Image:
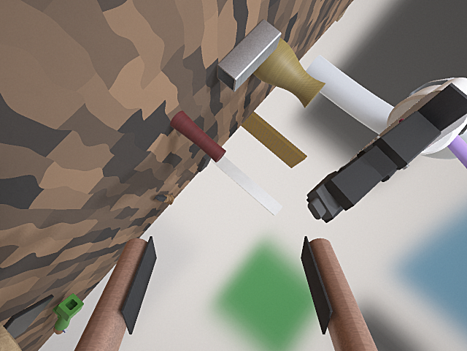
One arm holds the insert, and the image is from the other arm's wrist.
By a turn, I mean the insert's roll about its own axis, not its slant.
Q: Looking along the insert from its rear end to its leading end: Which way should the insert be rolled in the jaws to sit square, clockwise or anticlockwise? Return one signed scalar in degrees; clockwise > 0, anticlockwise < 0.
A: 13.2
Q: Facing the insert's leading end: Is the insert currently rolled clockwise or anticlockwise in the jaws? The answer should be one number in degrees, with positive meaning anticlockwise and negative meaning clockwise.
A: -13.2
